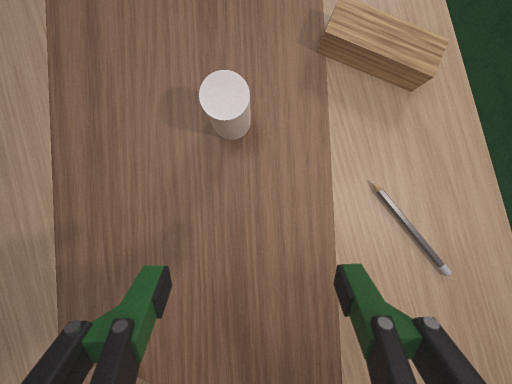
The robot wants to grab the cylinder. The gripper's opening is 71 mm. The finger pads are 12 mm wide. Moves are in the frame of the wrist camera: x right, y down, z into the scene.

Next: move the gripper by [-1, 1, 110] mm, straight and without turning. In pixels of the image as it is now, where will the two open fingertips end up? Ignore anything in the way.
[210, 236] and [295, 235]

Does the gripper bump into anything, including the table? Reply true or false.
false
